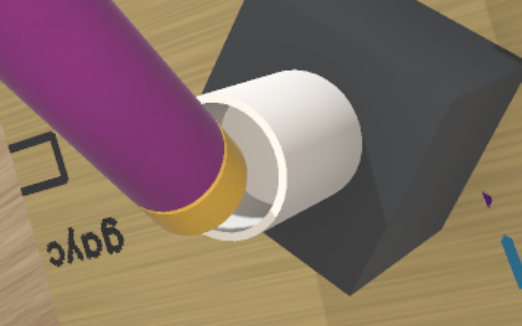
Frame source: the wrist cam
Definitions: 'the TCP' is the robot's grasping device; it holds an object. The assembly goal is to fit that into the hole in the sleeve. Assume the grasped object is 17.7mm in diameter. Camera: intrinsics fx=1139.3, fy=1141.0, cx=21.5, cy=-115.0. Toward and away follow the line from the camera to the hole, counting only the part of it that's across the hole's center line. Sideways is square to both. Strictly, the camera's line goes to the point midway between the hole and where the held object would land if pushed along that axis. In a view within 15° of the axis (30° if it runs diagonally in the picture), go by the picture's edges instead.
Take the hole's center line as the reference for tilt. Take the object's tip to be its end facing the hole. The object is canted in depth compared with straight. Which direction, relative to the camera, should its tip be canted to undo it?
Toward the camera
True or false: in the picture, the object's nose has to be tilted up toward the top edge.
True
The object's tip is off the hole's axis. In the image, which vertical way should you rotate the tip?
Up
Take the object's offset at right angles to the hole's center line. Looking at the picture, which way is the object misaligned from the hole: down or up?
Down
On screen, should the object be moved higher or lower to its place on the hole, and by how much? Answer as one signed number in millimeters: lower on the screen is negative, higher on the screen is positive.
+0.9 mm
